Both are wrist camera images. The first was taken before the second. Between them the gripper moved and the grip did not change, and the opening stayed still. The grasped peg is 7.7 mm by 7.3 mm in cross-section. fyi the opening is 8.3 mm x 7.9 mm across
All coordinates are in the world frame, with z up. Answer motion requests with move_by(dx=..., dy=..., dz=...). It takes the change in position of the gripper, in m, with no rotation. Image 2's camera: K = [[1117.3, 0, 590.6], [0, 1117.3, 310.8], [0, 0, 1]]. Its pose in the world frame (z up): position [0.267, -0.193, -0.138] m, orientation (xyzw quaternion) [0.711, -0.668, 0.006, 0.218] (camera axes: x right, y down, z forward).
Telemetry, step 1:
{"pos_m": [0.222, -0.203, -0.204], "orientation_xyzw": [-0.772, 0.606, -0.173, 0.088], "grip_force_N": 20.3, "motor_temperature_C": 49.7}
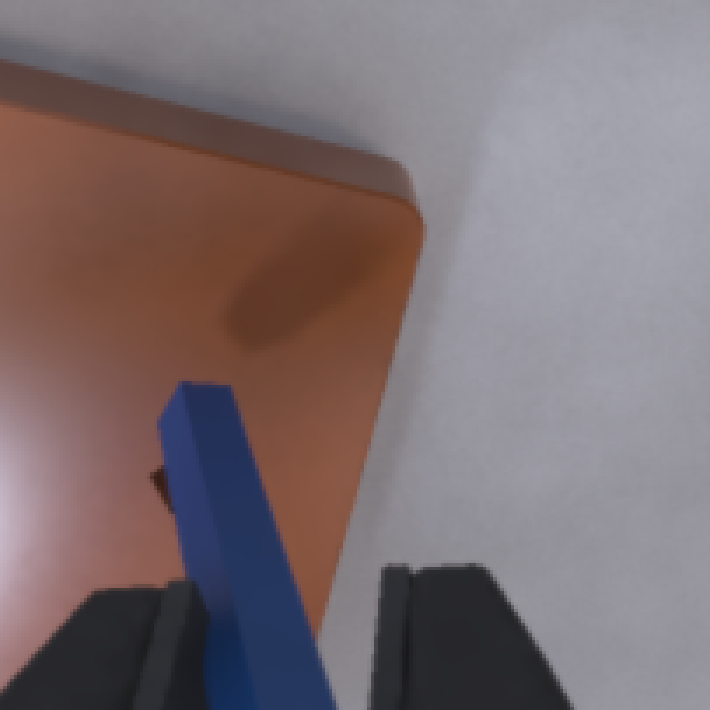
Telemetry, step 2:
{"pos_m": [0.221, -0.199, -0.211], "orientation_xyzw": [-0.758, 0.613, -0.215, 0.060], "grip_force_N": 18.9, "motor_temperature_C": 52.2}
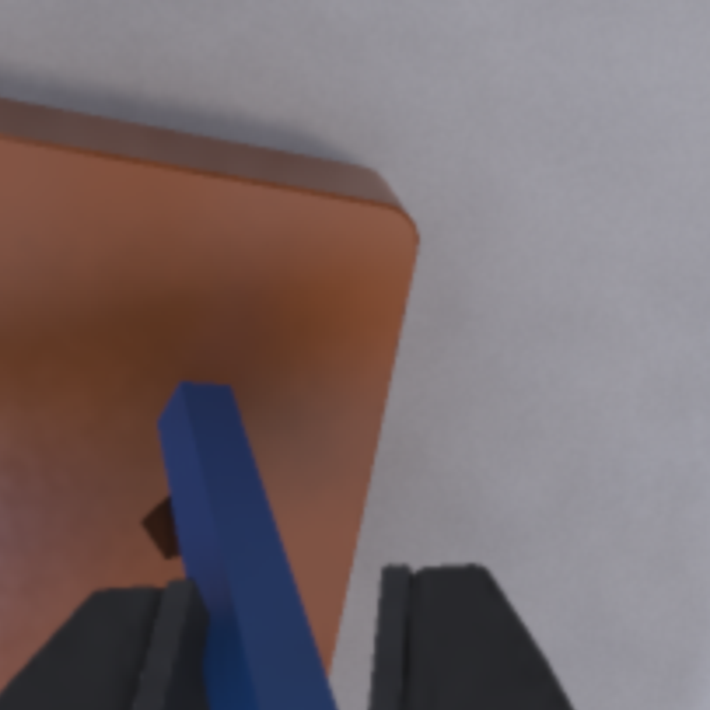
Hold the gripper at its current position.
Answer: move_by(dx=0.000, dy=0.000, dz=0.000)
